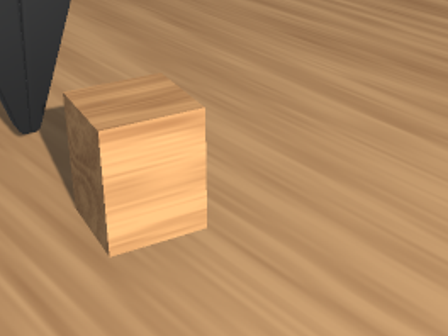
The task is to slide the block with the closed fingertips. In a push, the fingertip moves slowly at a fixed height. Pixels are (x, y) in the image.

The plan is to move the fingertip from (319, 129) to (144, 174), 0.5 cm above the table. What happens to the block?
It slides, and turns counterclockwise by about 35° (seen from above).
